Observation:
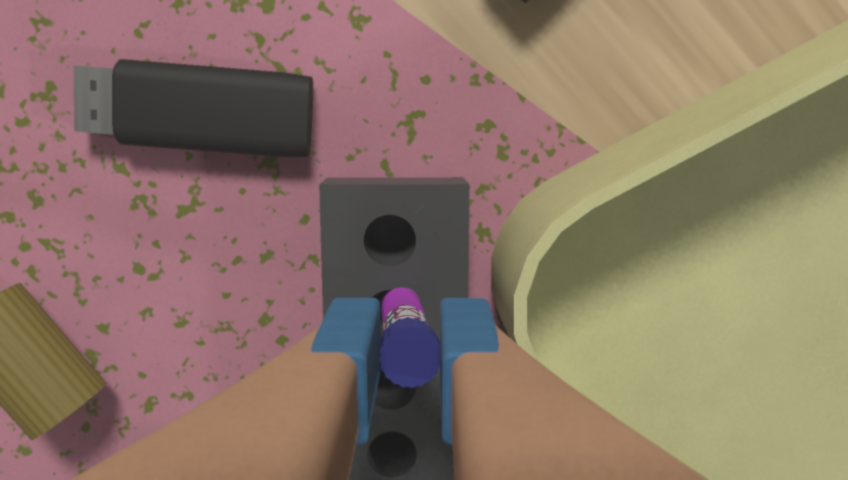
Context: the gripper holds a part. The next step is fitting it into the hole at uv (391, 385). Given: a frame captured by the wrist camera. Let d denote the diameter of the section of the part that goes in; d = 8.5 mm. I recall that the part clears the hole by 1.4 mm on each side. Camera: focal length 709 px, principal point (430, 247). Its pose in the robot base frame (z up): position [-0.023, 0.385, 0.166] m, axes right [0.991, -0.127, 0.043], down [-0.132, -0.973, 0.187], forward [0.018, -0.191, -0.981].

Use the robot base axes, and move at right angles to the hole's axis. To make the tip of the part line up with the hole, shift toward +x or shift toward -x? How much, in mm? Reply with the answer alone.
-x, 4.7 mm
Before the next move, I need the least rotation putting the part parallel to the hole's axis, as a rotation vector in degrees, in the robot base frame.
[1, -3, 0]
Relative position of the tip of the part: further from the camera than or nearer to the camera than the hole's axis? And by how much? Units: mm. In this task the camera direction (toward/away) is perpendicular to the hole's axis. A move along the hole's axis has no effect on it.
nearer, 18.9 mm
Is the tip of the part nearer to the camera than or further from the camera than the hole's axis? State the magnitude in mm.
nearer, 18.9 mm
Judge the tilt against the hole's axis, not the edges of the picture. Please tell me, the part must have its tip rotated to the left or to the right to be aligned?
To the right.
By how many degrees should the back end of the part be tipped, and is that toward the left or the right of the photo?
3°, toward the left.
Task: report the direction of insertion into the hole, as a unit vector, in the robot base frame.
[0.00, 0.00, -1.00]
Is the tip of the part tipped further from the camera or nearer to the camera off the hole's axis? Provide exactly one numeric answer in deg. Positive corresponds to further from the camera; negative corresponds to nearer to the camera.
1
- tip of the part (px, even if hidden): (401, 305)
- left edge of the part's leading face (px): (383, 305)
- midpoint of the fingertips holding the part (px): (410, 334)
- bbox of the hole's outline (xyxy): [366, 362, 416, 409]
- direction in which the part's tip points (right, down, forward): [-0.09, -0.17, 0.98]
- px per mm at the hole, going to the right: 4.5
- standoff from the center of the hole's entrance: 1.6 mm
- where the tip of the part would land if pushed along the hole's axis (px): (401, 303)
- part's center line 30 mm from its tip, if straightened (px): (401, 352)
